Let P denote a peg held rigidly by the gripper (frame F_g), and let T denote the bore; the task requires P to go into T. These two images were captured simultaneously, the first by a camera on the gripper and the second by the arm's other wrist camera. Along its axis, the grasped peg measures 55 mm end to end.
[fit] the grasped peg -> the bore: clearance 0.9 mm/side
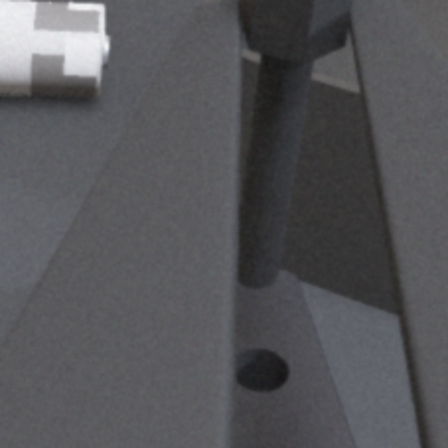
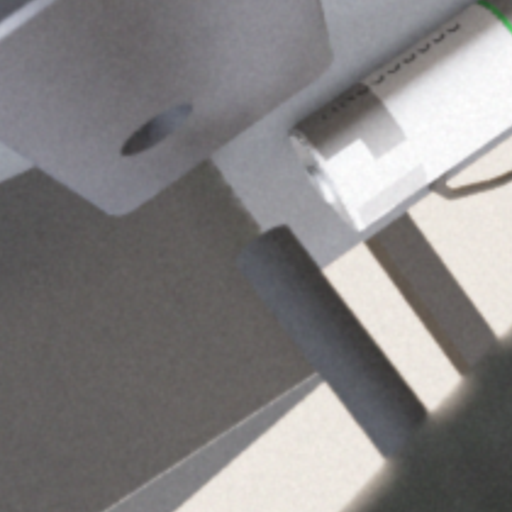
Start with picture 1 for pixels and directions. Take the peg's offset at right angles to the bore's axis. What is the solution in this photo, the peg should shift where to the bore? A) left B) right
B

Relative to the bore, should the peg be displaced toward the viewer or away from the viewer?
Toward the viewer

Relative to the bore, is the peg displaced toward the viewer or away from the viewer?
Away from the viewer

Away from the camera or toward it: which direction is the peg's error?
Away from the camera.

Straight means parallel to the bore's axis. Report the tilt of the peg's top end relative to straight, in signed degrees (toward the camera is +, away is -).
+9°

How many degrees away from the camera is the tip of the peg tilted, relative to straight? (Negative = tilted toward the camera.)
9°
